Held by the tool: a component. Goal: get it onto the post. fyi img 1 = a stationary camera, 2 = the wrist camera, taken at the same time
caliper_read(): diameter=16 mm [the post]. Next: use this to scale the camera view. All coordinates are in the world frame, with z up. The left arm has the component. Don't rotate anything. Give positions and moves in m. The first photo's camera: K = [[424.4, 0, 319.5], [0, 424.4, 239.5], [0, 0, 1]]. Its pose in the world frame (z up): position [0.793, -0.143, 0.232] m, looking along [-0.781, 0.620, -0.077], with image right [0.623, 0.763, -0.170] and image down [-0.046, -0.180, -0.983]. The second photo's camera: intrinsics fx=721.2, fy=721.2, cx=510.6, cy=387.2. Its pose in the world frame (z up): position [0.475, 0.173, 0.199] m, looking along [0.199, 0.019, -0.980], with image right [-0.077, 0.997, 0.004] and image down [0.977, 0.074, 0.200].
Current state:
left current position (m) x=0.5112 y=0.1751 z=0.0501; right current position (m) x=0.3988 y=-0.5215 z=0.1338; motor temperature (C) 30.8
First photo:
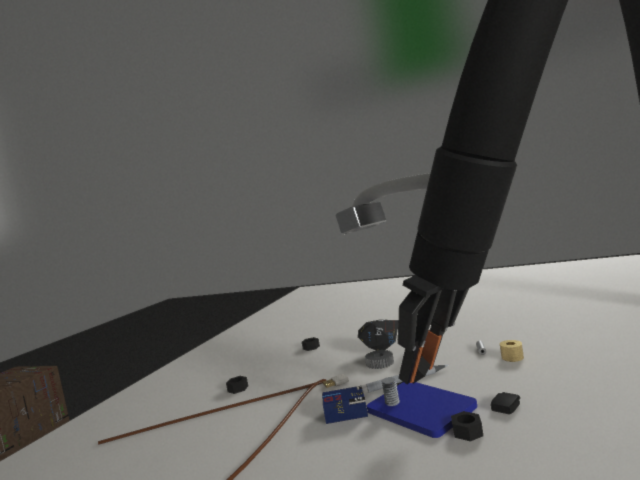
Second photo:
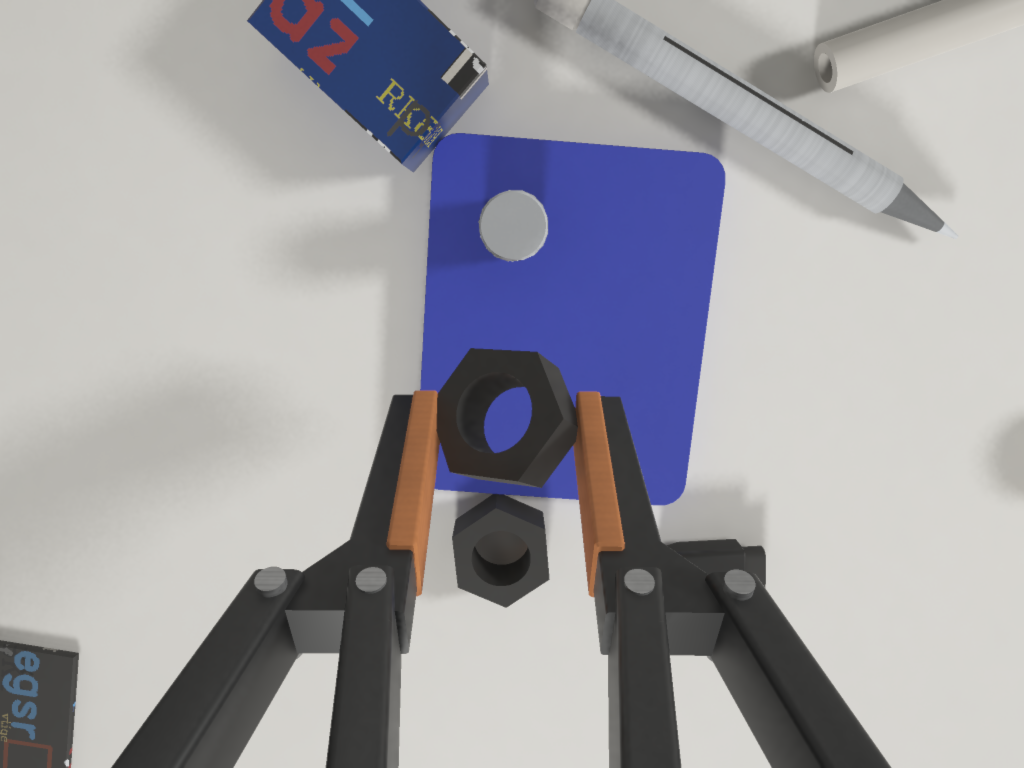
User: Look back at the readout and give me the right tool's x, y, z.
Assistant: x=0.3988 y=-0.5215 z=0.1338
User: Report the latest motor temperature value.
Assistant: 30.8 C
